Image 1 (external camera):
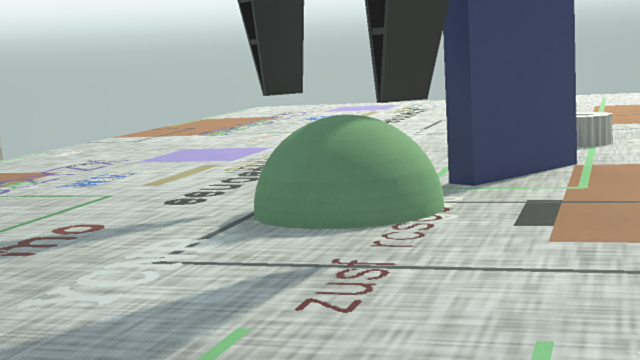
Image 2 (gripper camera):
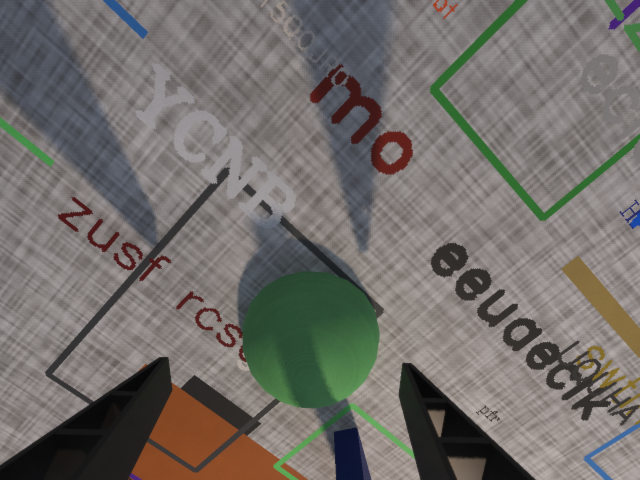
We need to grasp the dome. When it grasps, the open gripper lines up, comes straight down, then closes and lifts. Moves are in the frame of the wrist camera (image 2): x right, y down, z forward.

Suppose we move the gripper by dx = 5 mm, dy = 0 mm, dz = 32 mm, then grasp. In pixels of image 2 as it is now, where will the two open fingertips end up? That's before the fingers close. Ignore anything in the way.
(210, 347) and (394, 352)

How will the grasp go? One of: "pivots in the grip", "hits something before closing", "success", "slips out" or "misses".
success

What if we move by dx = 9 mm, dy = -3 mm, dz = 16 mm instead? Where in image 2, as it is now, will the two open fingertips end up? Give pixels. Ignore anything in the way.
(208, 351) and (413, 356)

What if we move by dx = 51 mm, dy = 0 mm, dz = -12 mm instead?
(304, 387) and (555, 392)

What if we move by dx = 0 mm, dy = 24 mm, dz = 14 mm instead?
(184, 419) and (392, 424)

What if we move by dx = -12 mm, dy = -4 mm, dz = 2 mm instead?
(142, 360) and (368, 366)

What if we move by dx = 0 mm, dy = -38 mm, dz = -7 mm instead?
(161, 274) and (405, 280)

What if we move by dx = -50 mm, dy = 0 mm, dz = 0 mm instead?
(35, 373) and (266, 379)
